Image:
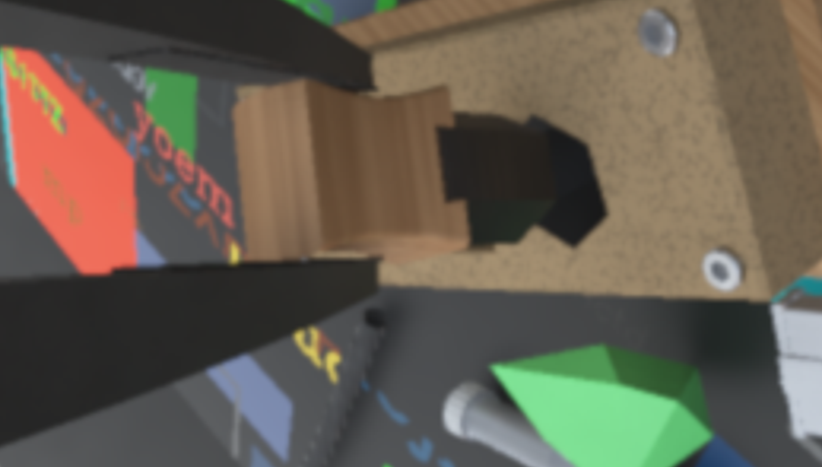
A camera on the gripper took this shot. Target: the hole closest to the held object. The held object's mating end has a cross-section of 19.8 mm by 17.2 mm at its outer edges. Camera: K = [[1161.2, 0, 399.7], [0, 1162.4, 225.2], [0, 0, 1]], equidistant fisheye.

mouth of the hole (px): (553, 182)
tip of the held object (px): (513, 178)
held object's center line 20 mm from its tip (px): (410, 176)
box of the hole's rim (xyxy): [504, 116, 606, 246]
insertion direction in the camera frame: [0.75, -0.38, 0.54]
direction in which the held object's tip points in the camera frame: [0.77, -0.01, 0.63]
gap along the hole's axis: 8 mm
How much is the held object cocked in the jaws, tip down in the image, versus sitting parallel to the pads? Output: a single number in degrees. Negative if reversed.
0
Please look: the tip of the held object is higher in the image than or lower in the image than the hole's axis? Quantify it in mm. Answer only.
3 mm higher
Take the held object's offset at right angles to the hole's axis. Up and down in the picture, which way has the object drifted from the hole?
Up
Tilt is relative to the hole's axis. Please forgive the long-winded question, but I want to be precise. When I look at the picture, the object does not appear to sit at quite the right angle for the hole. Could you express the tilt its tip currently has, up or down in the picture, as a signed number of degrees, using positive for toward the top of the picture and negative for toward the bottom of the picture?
-19°
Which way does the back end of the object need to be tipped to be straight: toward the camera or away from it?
The back end needs to be tipped away from the camera.
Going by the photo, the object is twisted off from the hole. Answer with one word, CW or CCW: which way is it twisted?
CCW
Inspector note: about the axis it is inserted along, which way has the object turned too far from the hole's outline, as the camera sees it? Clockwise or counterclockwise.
counterclockwise
